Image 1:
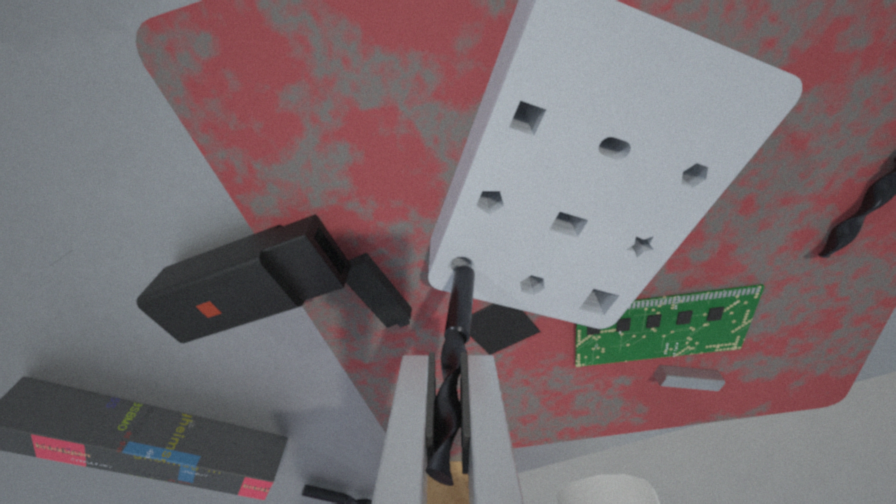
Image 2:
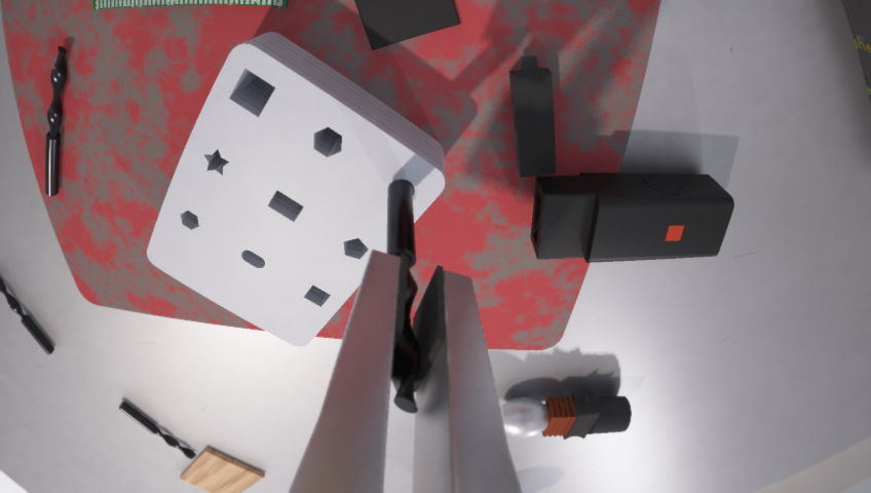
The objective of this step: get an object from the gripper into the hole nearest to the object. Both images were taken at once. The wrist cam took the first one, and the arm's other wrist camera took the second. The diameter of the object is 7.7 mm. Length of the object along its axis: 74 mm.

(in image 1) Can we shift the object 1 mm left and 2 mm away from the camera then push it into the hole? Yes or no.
No. That move goes the wrong way. Tilt the object's back end 6 degrees right and 5 degrees away from the camera, pivoting on its leading end. Shift the object 1 mm left and 2 mm toward the camera. Then push it straight in.
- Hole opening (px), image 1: (461, 266)
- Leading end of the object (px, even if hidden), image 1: (464, 273)
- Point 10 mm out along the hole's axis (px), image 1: (462, 285)
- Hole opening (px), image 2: (402, 191)
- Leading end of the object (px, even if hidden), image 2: (399, 188)
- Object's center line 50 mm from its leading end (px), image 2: (402, 311)
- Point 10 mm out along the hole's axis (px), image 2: (400, 207)
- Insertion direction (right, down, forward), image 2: [0.00, -0.56, 0.83]
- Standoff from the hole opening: 2 mm
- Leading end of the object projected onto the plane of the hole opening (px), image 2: (400, 186)
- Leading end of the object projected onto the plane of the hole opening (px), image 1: (464, 270)
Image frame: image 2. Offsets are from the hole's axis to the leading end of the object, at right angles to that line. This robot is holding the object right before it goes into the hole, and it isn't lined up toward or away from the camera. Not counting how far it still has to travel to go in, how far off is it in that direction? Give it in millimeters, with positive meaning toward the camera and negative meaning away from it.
+2 mm
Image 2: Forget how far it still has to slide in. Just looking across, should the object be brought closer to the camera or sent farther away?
farther away
